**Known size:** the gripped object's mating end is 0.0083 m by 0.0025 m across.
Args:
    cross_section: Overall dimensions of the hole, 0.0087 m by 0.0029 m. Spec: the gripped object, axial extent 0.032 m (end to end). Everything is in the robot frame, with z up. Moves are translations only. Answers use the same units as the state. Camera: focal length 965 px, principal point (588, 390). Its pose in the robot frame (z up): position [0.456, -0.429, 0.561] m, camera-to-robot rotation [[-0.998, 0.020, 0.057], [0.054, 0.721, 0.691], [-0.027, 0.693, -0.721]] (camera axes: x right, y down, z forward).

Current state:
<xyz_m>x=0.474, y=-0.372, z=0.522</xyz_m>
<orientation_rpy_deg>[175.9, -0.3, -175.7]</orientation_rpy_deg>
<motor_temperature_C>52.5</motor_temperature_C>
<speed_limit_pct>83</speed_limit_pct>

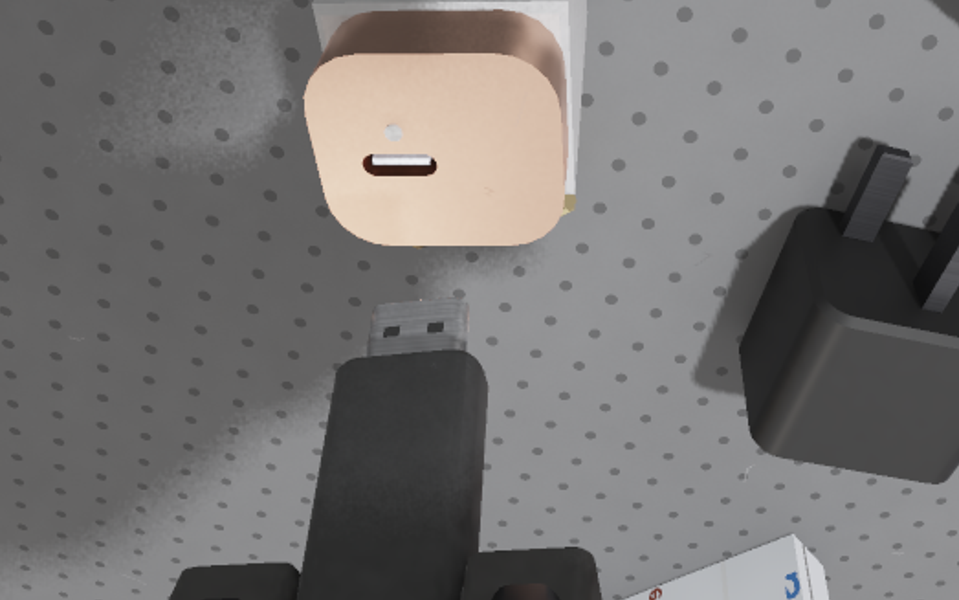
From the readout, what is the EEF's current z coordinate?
0.522
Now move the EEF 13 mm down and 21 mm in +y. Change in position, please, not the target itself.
x=0.000, y=0.021, z=-0.013
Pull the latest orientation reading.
[175.9, -0.3, -175.7]
